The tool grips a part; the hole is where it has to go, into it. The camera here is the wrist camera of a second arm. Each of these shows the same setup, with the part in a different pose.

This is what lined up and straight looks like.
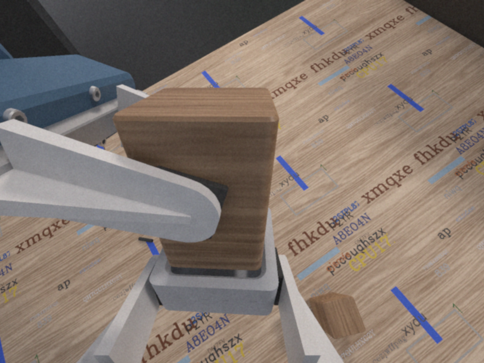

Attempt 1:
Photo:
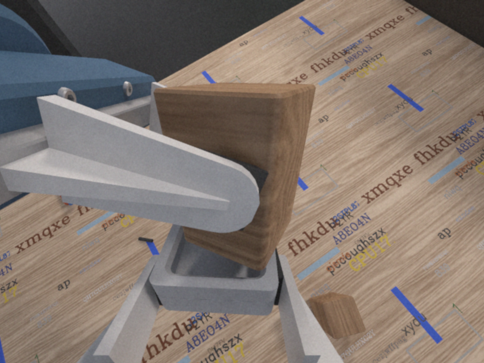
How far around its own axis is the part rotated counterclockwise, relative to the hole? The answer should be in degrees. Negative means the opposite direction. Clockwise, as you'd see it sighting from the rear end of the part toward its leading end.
-25
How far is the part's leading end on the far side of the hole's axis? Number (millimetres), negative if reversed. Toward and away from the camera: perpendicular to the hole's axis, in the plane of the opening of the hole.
1.3
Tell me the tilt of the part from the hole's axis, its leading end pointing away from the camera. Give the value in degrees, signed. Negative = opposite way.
-5
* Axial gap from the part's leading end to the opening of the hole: 4.5 mm

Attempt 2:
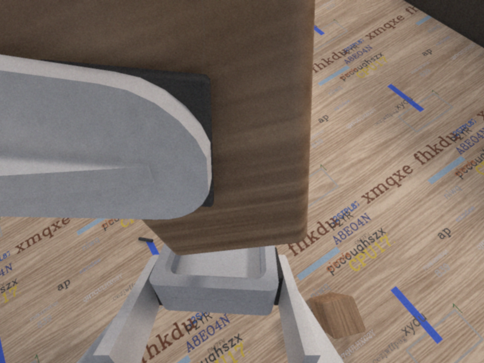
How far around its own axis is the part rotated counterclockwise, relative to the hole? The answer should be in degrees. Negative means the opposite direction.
1
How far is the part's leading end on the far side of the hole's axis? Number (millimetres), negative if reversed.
-13.1
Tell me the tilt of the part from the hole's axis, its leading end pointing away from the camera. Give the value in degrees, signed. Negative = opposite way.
8
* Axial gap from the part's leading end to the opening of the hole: 33.2 mm
